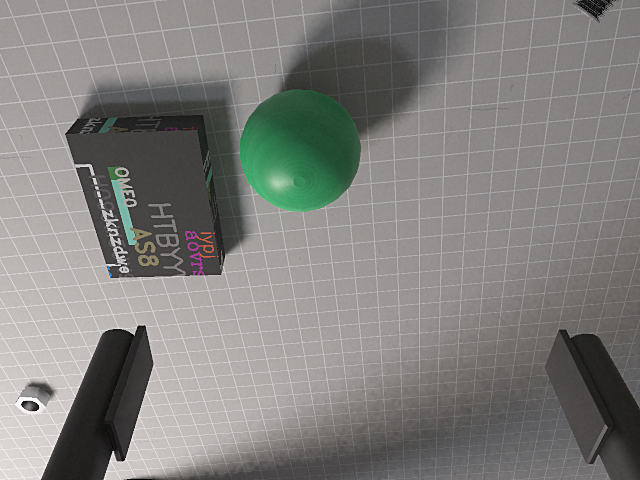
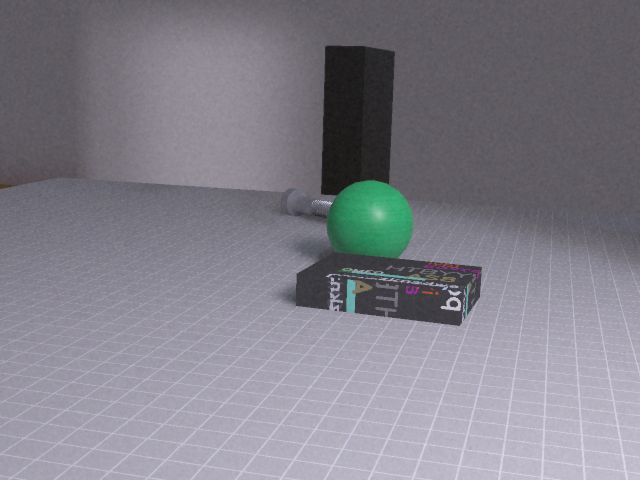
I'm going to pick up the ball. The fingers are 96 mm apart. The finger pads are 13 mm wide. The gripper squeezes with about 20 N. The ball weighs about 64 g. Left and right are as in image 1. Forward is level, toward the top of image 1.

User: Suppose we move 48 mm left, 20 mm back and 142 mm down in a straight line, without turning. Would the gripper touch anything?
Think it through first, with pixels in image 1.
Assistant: Path of the gripper's tip: [352, 346] to [229, 151]
Height above the table: 184 mm to 42 mm
After 142 mm, a finger hits the ball at [340, 169].
Answer: Yes
